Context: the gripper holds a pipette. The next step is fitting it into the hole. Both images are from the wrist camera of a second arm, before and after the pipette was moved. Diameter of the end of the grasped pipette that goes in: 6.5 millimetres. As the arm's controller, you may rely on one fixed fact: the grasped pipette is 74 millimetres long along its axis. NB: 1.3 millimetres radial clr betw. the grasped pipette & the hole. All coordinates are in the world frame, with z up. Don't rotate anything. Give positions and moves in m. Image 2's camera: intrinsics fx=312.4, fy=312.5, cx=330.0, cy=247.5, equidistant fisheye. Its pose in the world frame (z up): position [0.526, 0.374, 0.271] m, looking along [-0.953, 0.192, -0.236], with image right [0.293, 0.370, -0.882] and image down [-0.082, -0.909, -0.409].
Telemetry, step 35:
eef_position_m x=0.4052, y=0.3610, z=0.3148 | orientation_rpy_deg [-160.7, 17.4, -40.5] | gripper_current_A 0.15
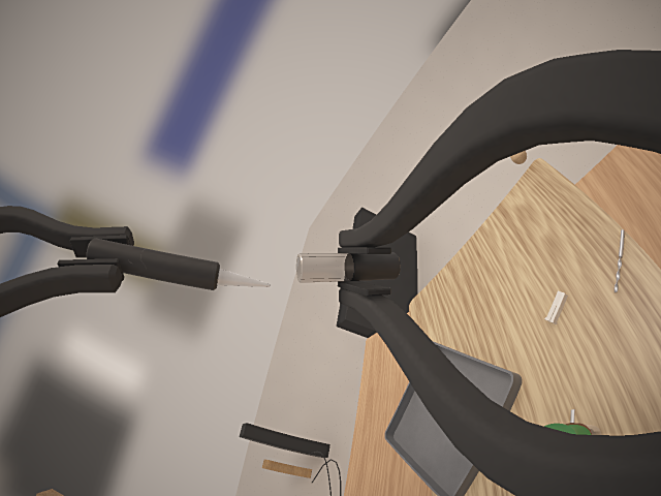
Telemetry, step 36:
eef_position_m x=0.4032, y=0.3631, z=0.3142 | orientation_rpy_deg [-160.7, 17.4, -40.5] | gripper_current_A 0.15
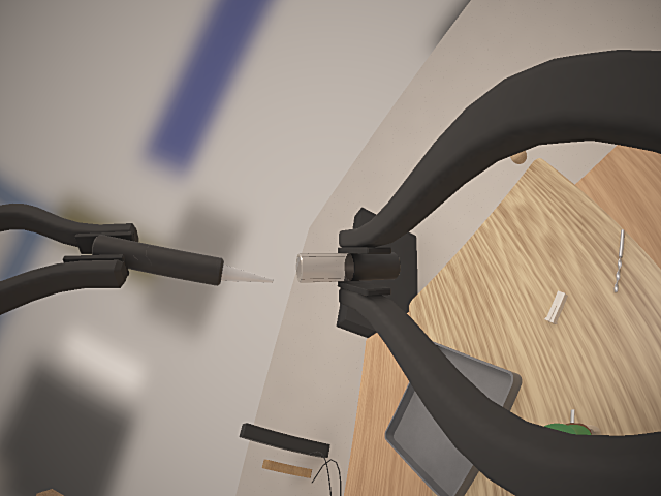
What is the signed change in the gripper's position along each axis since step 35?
x=-0.0020, y=0.0021, z=-0.0006

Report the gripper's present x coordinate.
0.4032 m
